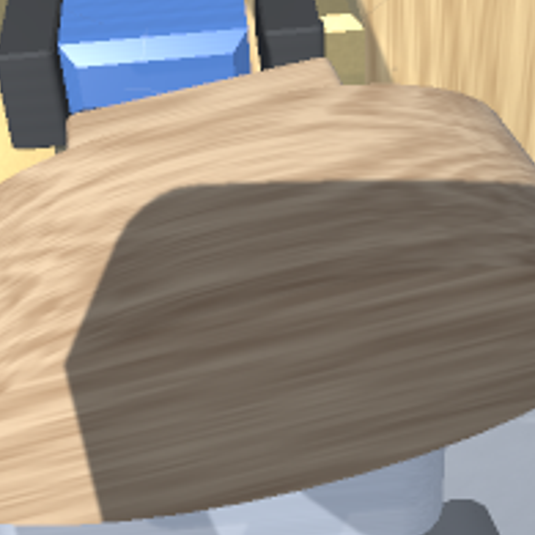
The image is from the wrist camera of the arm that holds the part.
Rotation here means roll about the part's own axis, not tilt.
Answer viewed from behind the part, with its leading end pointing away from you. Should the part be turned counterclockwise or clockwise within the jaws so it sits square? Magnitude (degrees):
clockwise, 11°
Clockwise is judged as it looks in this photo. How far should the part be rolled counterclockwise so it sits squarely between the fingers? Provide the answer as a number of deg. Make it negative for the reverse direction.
-11
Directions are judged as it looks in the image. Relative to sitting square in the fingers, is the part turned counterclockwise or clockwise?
counterclockwise
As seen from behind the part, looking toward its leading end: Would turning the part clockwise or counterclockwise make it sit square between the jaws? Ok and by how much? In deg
clockwise, 11°
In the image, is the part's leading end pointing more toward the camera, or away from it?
away
